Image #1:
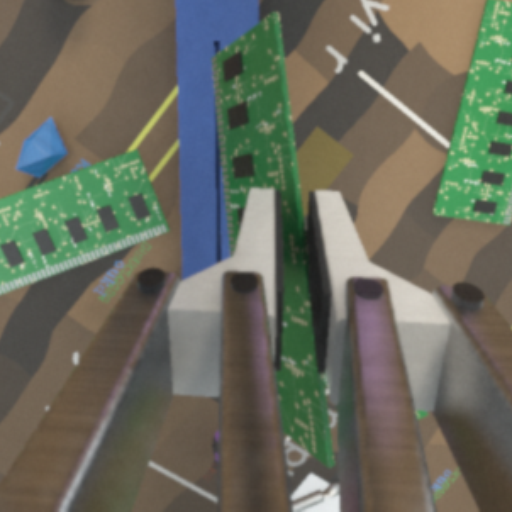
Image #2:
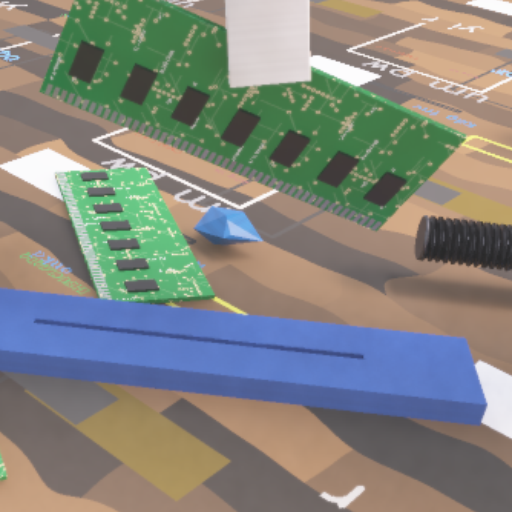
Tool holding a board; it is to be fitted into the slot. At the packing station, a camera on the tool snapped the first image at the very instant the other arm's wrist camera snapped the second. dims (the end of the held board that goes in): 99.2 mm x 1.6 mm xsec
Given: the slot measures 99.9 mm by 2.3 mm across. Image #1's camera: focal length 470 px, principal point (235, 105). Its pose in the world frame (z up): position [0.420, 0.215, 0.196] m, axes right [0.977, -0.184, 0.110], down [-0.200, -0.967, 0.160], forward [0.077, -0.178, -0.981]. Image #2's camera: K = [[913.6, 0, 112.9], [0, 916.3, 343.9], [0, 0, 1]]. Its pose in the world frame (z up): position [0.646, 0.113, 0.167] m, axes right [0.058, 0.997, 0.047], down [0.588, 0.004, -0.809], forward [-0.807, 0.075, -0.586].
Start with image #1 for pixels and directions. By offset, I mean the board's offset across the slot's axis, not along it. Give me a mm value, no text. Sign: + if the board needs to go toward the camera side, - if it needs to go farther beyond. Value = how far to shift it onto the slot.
0.9

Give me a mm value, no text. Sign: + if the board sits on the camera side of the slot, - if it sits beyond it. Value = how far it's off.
-0.9

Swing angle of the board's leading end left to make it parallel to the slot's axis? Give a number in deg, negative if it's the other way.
-24

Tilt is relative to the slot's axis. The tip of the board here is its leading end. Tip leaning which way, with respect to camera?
Away from the camera.

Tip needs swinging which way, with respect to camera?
Toward the camera.
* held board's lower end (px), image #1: (228, 218)
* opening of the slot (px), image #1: (218, 161)
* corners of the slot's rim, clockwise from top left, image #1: (214, 45), (219, 45), (222, 269), (216, 269)
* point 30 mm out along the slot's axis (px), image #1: (224, 185)
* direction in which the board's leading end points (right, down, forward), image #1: [-0.43, 0.20, 0.88]
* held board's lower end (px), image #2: (214, 162)
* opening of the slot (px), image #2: (196, 338)
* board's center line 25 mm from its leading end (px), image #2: (257, 97)
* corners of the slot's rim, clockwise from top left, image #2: (41, 318), (356, 353), (357, 358), (39, 323)
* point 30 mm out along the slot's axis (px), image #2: (207, 251)
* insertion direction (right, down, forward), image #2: [-0.05, 0.81, 0.59]
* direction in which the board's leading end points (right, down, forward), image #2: [-0.33, 0.48, 0.81]
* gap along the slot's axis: 56.6 mm
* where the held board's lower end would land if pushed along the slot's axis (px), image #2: (193, 335)
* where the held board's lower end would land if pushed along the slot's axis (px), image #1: (215, 164)
